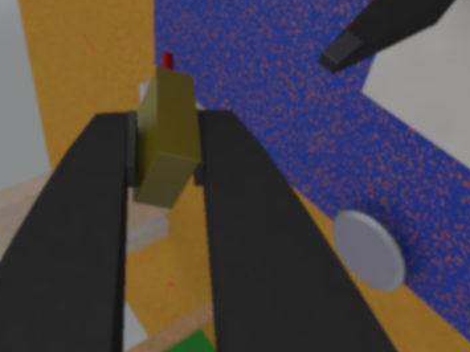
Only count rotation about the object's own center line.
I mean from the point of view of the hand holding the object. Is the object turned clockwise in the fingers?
Yes
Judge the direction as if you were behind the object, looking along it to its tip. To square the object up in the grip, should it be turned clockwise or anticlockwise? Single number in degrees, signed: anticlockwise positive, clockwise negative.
19.9
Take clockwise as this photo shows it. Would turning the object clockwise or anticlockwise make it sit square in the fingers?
Anticlockwise
